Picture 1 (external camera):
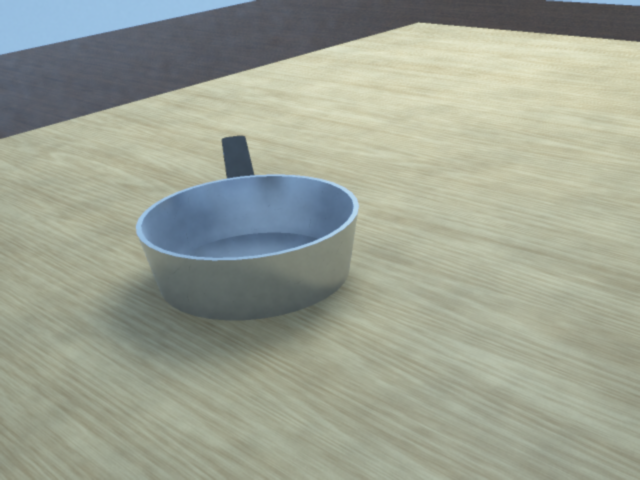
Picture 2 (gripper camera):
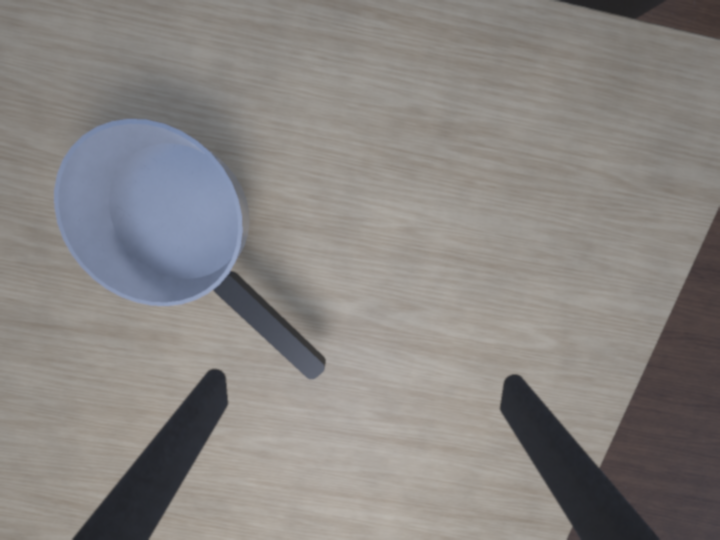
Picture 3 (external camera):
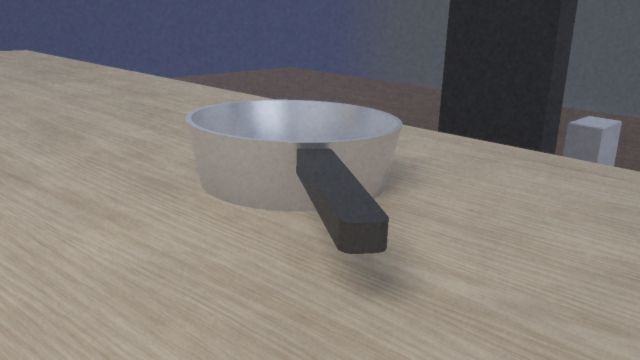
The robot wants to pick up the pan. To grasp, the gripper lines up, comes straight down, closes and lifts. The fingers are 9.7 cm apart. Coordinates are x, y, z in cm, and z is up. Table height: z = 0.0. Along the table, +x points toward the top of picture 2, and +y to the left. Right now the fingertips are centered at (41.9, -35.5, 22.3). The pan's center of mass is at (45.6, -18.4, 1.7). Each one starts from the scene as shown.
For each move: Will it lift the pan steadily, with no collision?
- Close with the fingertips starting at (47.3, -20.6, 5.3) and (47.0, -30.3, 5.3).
No.
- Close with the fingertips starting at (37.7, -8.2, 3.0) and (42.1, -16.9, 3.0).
No.
